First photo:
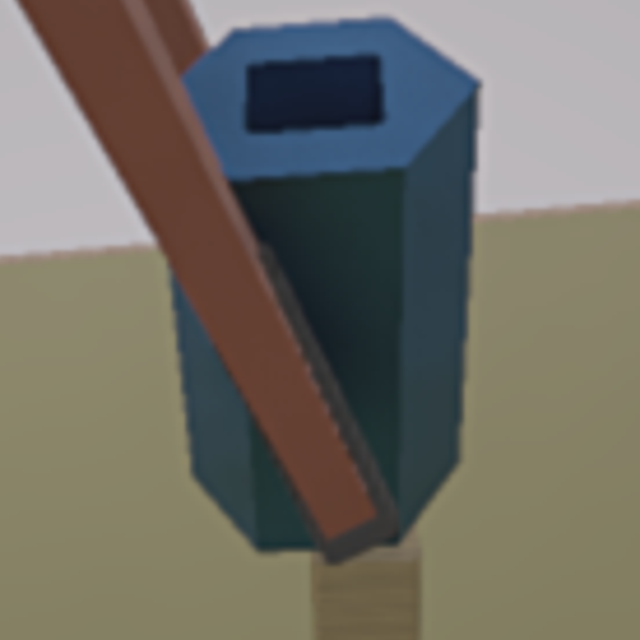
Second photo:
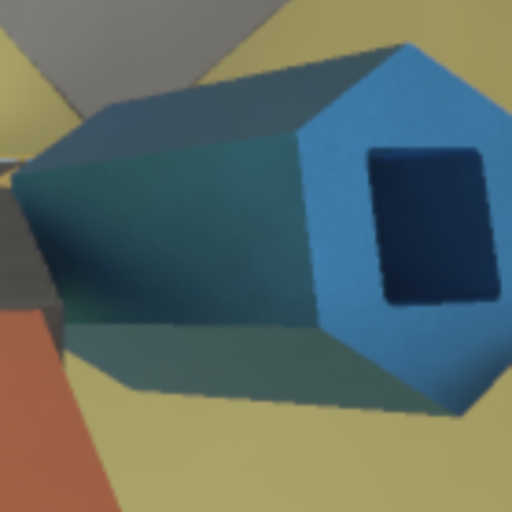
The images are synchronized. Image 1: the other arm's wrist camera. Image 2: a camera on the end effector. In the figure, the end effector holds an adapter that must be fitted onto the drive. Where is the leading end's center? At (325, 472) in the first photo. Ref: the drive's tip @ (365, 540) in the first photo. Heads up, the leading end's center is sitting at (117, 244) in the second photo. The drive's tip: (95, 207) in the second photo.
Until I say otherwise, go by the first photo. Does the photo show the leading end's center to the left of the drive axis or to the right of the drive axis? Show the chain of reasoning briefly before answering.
Leading end at (325, 472), drive at (365, 540)
Gap along the axis ≈ 8.6 mm
Pushed straight on, it lands at (325, 541)
Its miss has a component of 39.2 px left
Scale that way ≈ 8.44 px/mm
Offset = 39.2 / 8.44 = 4.6 mm
Answer: left
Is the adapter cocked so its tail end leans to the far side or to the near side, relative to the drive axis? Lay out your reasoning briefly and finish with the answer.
If it were straight, the adapter would be seen about 69° from end-on
It's seen about 50° from end-on
Its tail end leans 69 - 50 = 19° to the near side, so its leading end points to the far side
Answer: near side
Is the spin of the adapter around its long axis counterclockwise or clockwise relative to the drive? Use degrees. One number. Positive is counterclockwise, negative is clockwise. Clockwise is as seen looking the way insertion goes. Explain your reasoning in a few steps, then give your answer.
Across its leading end, its midline runs from (199, 478) to (451, 465)
Matched to the drive, that would run from (199, 480) to (451, 464)
So it's rolled about 1° clockwise
Answer: -1
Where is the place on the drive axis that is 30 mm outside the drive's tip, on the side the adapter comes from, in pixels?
(365, 282)
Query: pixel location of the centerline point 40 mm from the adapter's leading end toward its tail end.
(315, 150)
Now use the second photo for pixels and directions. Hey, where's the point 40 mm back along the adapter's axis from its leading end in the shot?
(384, 227)
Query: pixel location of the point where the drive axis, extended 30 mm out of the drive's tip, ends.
(172, 187)
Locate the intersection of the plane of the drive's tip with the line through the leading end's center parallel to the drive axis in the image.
(98, 248)
